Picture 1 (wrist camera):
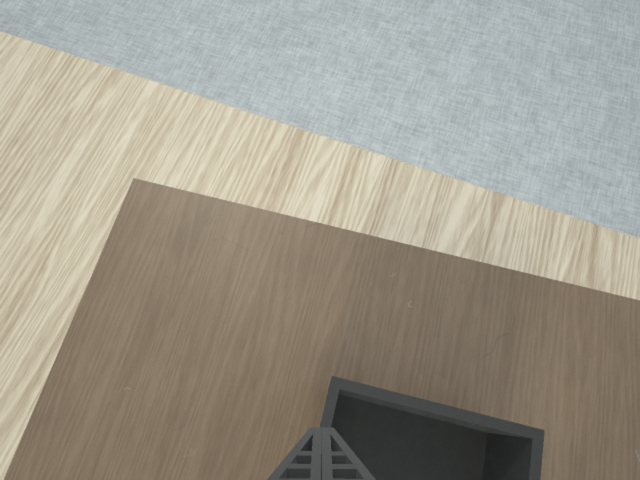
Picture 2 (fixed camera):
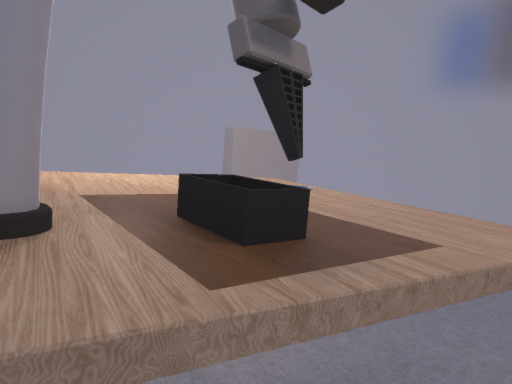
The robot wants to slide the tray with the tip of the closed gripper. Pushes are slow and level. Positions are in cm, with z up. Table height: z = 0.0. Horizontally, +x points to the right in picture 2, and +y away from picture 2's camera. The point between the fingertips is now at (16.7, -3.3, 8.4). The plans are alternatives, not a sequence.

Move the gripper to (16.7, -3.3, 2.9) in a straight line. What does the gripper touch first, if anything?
The tray

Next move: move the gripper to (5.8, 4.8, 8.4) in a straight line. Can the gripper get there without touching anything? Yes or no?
Yes

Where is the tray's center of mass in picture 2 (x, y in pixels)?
(237, 209)
